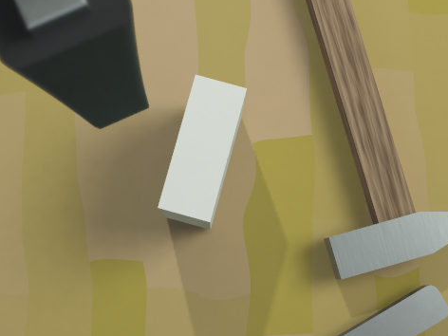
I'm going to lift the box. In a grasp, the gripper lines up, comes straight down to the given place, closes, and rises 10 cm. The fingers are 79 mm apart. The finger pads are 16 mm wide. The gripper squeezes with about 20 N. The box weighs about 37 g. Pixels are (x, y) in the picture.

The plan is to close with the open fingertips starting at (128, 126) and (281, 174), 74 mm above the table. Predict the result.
It's held firmly, and lifts cleanly.
